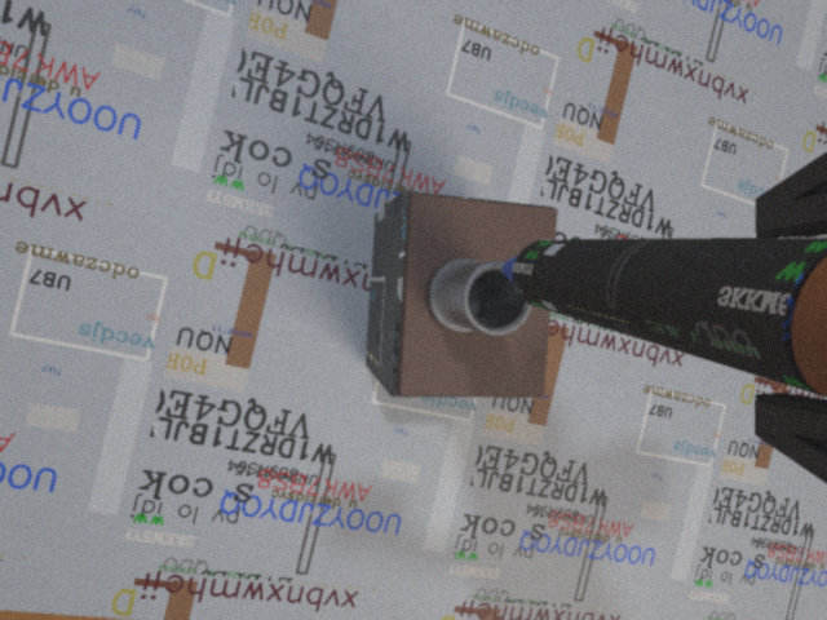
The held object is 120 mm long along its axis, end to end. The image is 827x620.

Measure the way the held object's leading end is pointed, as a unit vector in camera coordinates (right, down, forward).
[-0.17, -0.14, 0.98]

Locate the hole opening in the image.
x=498, y=298

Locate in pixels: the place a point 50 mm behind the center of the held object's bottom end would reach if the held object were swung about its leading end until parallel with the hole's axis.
x=592, y=261

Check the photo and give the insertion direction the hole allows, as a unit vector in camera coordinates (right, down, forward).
[-0.23, -0.06, 0.97]

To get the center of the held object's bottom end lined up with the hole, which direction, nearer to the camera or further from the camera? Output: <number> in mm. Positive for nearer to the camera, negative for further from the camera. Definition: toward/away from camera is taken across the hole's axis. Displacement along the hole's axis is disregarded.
0.5

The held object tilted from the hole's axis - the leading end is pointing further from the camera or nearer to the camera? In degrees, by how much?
further, 3°

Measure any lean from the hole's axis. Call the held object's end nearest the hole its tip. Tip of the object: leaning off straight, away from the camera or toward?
Away

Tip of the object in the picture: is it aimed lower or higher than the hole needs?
higher

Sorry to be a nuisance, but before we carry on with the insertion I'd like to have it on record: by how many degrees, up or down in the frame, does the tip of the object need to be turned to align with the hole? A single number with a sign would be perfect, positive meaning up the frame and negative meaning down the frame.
-4°

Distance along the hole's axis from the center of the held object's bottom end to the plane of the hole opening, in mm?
0.2 mm

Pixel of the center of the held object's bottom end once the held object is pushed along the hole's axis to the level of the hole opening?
x=501, y=267

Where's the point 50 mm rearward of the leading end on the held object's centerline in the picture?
x=579, y=279

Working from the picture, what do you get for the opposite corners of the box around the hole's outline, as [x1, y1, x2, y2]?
[470, 268, 526, 328]
